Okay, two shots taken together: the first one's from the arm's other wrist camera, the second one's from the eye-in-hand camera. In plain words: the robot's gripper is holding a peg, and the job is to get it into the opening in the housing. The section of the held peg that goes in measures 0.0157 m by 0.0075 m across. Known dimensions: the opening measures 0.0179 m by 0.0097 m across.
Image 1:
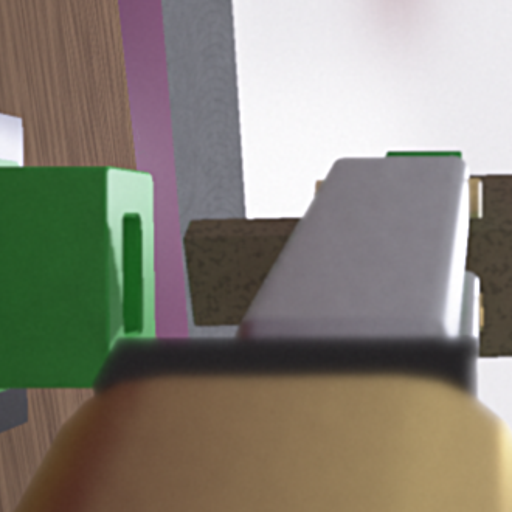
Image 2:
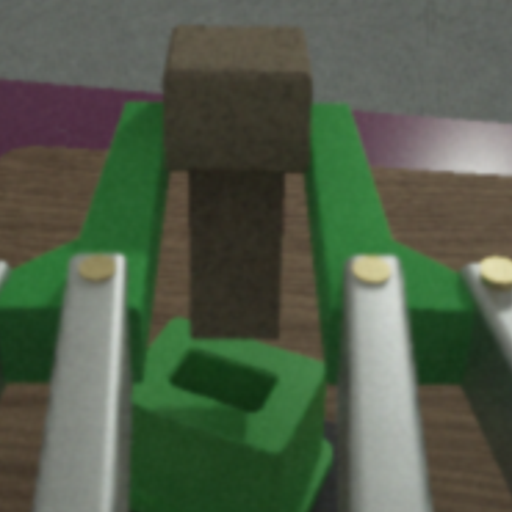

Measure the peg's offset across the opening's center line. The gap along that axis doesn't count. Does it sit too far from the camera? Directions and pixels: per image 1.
Yes.
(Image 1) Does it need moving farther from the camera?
No.
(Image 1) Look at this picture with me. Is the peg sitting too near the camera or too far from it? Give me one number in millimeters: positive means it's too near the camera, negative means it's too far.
-5.1 mm
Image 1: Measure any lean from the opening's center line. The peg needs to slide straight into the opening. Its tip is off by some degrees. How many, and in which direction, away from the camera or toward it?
3 degrees, toward the camera.
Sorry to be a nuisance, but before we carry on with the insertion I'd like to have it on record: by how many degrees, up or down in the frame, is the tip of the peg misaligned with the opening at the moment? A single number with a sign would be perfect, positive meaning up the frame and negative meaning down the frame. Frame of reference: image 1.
-2°
